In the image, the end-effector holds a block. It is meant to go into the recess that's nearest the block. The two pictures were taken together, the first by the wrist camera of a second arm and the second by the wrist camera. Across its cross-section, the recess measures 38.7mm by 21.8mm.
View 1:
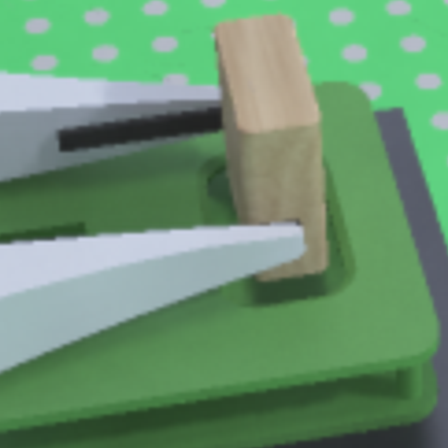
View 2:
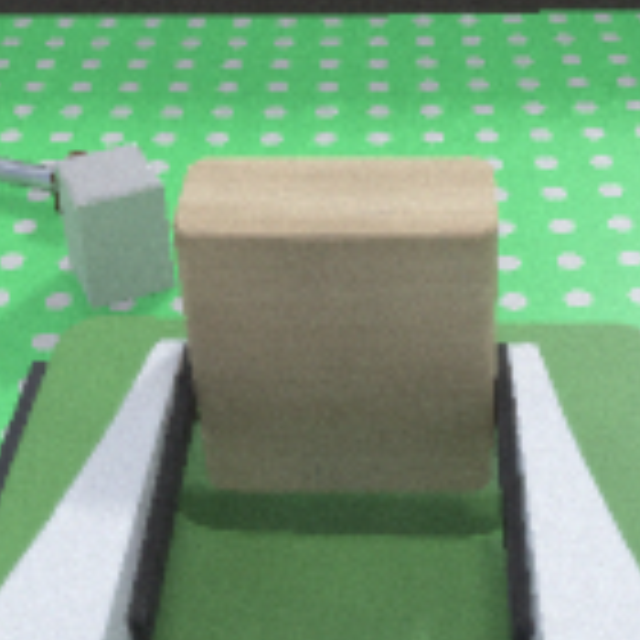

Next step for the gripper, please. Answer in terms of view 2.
It's lined up and straight, so slide it straight in.
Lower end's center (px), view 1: (277, 220)
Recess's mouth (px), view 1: (274, 222)
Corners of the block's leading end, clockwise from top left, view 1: (229, 173), (297, 163), (327, 271), (255, 282)
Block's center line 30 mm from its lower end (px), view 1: (267, 93)
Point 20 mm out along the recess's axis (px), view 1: (268, 140)
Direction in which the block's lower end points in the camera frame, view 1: [0.01, 0.66, 0.75]
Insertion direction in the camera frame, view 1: [0.00, 0.65, 0.76]
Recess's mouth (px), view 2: (349, 456)
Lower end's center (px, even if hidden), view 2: (350, 450)
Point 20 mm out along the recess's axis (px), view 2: (344, 320)
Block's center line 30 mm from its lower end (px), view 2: (338, 236)
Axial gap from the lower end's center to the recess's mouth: 0.4 mm
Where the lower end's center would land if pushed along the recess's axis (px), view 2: (350, 452)
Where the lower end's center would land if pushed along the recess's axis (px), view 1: (277, 222)

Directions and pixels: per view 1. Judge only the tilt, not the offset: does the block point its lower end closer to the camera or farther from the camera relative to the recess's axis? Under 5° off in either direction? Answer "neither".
neither
